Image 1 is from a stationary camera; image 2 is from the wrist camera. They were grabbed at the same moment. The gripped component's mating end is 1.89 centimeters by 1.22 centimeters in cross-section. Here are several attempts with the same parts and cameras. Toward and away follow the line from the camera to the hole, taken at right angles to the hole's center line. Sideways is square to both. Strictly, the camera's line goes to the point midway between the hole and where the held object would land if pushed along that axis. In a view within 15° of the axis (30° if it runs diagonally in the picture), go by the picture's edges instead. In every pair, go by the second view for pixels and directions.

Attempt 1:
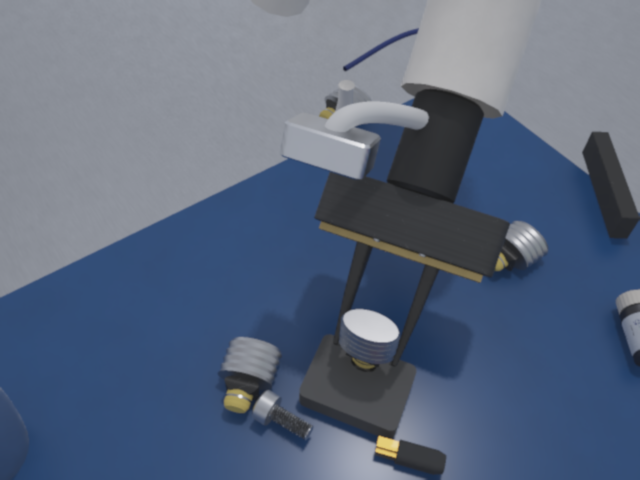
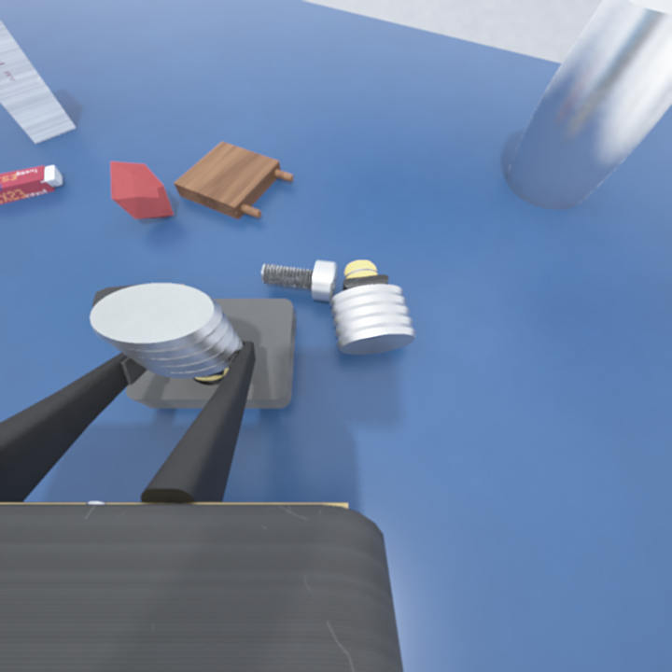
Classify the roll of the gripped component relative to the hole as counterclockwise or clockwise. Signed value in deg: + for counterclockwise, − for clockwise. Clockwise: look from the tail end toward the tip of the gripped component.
0
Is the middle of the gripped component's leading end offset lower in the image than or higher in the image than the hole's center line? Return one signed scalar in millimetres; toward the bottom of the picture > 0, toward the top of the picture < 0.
0.0
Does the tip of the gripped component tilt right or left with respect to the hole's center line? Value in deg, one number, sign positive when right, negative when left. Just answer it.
0
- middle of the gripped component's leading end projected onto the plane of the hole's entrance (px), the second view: (212,372)
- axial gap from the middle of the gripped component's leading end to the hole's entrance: 2.2 mm

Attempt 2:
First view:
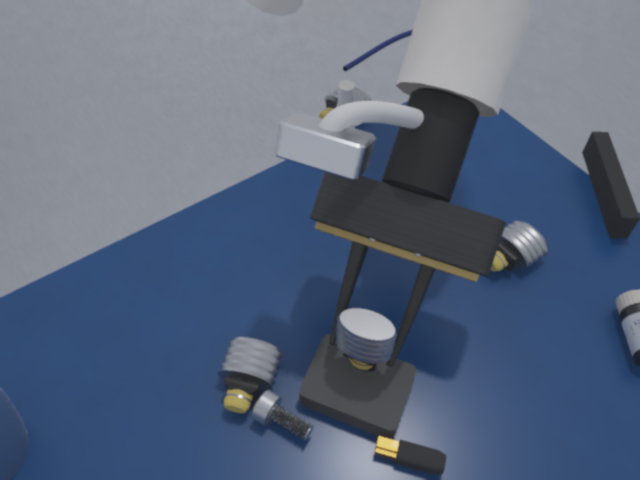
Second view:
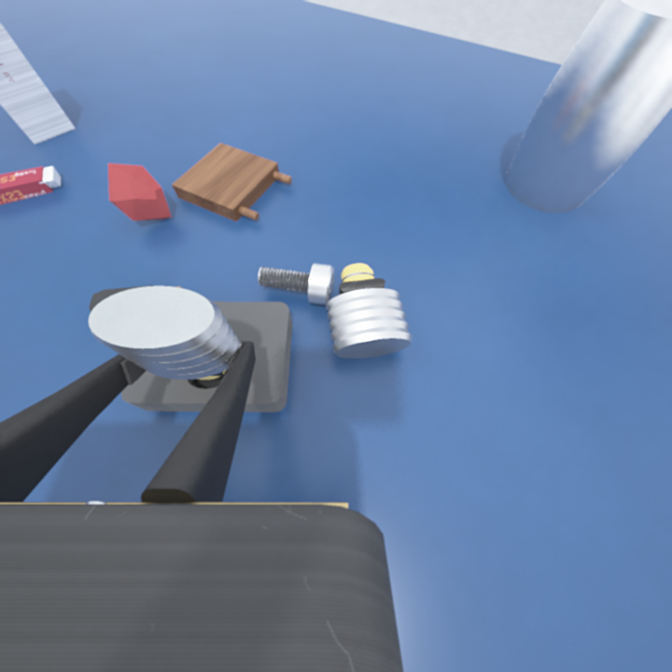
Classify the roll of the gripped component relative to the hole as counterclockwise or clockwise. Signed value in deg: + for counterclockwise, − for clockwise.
0
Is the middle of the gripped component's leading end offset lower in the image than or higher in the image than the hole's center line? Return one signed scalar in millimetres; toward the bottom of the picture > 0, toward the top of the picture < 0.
-2.1
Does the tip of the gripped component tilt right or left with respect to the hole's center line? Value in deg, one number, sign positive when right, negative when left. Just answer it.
-1
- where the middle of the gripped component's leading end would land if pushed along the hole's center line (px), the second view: (211,371)
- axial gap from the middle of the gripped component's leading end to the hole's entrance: 3.0 mm

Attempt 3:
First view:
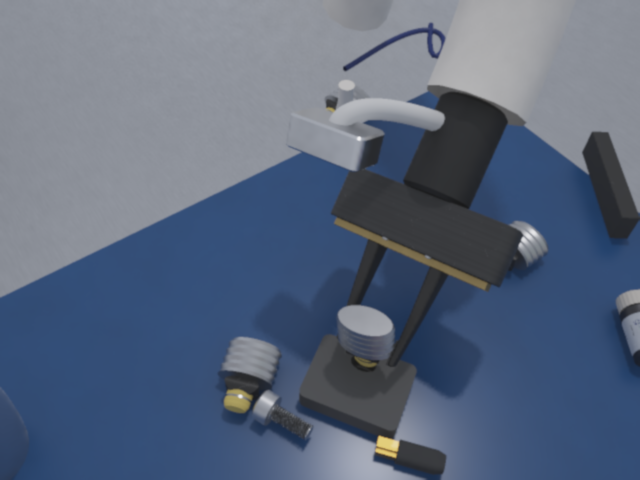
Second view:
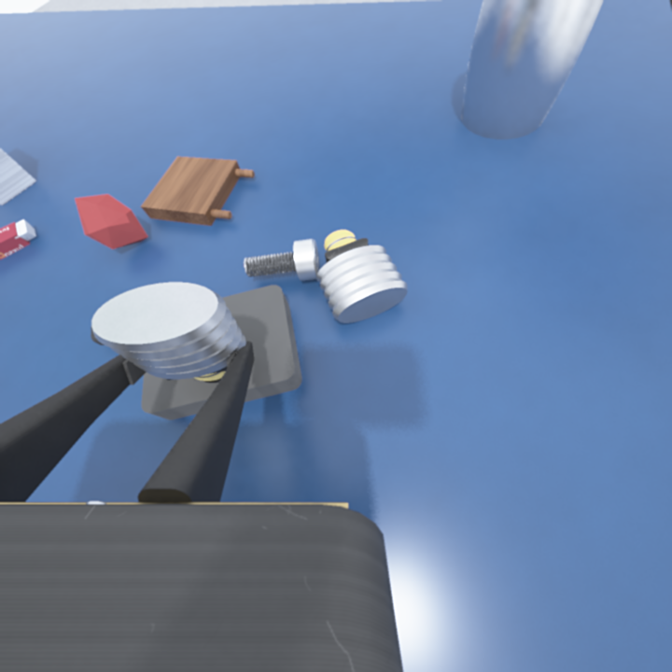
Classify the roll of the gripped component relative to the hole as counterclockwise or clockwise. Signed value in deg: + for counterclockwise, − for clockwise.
-2
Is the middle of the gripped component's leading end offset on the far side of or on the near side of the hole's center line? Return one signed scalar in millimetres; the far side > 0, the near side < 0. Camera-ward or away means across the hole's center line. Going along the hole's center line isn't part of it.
+0.1
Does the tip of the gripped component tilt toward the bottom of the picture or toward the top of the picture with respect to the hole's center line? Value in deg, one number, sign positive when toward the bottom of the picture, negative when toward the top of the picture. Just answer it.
+5
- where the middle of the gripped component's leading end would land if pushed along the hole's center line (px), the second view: (216,372)
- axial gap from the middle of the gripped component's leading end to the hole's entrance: 3.3 mm

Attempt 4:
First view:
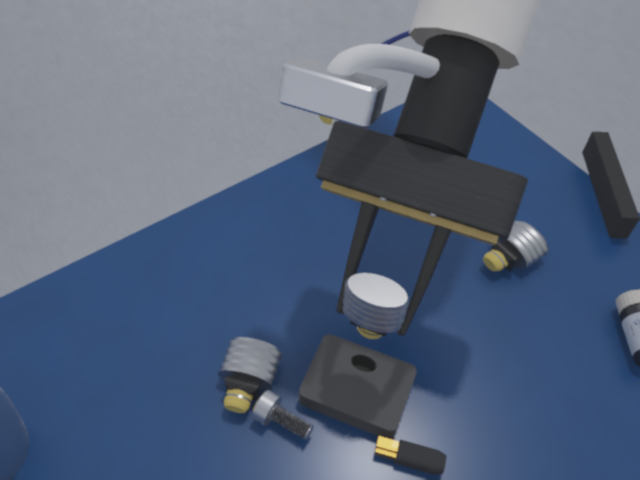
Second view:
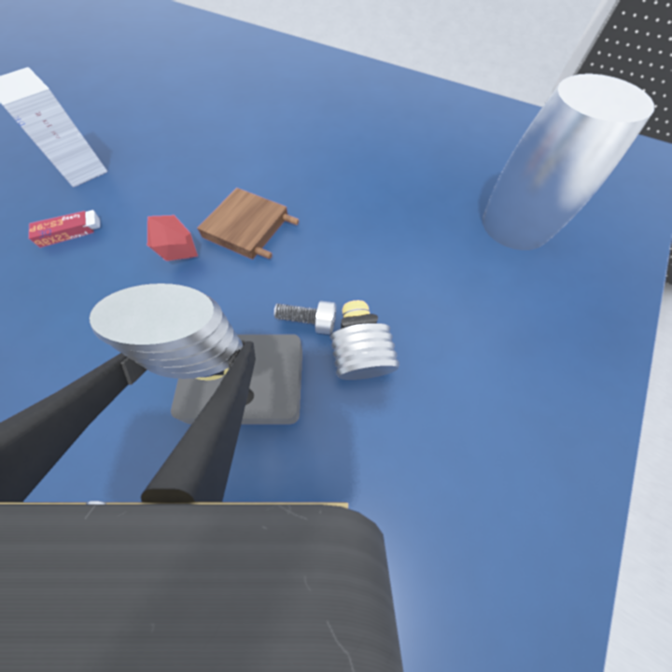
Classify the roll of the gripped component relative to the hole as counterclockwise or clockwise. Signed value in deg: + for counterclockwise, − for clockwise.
0
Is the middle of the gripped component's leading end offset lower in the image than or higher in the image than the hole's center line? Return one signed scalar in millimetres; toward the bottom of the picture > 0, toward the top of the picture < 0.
0.0
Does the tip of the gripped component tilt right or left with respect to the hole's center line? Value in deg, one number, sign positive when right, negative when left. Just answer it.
0
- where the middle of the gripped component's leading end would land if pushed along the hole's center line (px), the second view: (237,396)
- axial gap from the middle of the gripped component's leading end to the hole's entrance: 45.8 mm
